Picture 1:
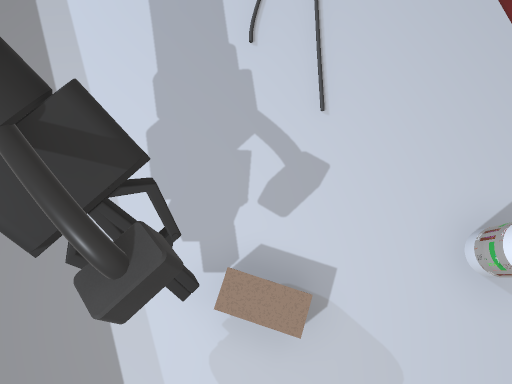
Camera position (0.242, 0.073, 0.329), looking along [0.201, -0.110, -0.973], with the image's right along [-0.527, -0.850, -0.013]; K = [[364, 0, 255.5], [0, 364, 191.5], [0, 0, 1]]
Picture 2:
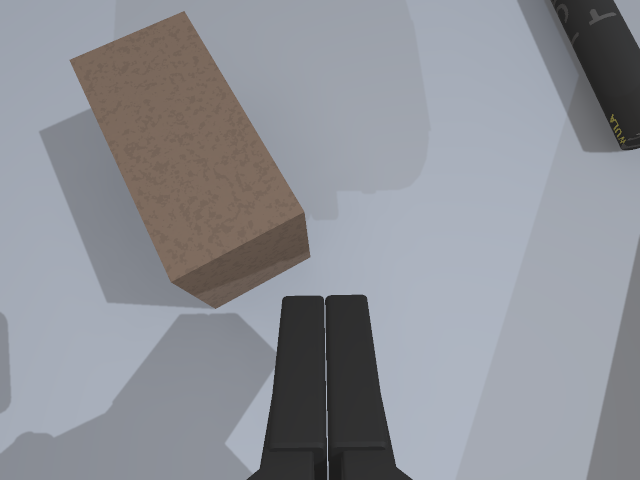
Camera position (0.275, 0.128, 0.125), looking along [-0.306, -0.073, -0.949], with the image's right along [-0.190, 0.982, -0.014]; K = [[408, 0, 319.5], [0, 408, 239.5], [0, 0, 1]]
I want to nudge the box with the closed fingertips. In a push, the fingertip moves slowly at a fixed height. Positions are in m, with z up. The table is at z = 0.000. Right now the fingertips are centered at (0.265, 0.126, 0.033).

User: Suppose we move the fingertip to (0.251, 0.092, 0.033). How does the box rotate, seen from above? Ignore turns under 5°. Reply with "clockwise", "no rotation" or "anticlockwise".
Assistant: clockwise

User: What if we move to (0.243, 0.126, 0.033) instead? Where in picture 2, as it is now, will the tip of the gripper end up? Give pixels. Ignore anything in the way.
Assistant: (342, 236)

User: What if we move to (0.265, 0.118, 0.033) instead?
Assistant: (291, 321)
